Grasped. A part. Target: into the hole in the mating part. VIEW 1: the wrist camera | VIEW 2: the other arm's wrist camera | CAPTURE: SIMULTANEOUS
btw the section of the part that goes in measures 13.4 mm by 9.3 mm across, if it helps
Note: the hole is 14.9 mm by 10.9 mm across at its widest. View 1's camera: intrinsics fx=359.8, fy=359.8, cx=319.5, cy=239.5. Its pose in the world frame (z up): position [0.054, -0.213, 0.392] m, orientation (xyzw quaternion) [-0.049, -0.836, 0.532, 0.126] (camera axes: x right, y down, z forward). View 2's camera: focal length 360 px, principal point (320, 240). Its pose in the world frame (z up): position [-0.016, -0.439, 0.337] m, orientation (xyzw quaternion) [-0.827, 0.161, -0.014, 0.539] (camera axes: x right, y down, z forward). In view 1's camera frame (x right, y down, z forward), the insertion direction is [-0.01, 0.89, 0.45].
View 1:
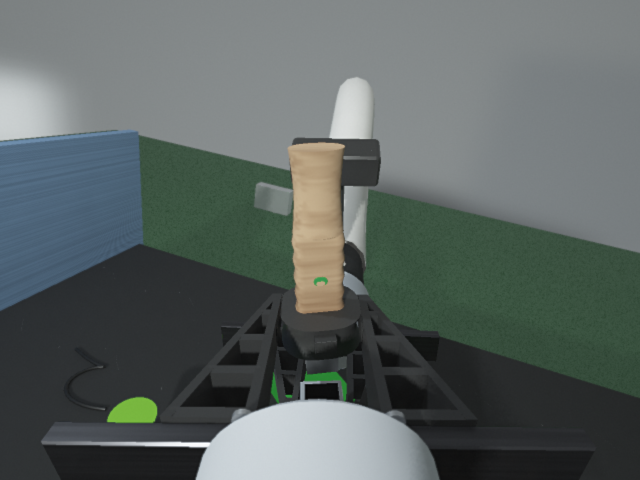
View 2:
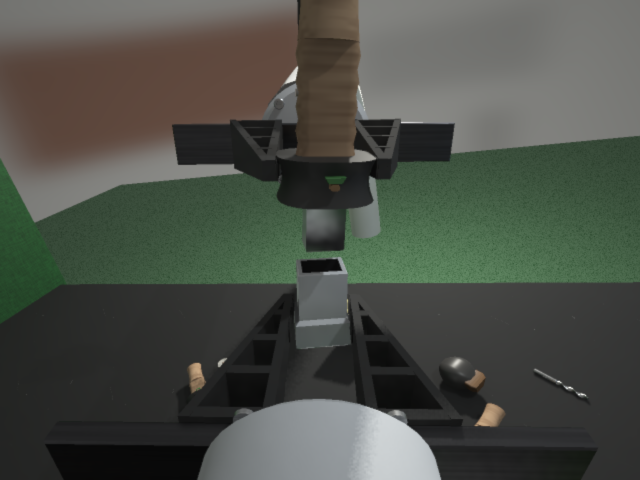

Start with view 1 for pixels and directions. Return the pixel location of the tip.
(321, 365)
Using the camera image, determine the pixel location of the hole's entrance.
(321, 393)
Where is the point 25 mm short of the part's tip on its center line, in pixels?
(320, 319)
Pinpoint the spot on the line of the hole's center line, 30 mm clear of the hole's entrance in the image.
(322, 340)
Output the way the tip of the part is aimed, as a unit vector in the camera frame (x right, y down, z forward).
[0.02, 0.89, 0.45]
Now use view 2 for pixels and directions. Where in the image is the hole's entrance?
(320, 265)
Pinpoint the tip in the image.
(322, 246)
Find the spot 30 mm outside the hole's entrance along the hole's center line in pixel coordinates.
(320, 188)
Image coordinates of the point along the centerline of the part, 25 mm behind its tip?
(324, 176)
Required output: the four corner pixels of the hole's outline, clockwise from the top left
(300, 260), (337, 258), (342, 270), (302, 273)
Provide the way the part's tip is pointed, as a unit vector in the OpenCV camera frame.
[-0.02, 0.93, 0.37]
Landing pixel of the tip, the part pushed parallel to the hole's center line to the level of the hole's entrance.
(322, 272)
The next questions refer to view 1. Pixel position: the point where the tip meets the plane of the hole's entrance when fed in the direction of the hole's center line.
(321, 382)
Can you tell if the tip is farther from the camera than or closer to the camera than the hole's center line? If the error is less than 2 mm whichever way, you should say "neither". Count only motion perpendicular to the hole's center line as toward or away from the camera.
farther
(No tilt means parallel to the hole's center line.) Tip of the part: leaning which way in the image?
Right
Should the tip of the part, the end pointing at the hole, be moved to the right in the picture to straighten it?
No
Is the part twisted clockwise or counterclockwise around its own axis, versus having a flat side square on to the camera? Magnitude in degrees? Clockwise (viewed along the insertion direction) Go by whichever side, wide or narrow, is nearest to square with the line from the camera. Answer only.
6° counterclockwise
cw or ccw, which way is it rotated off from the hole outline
ccw
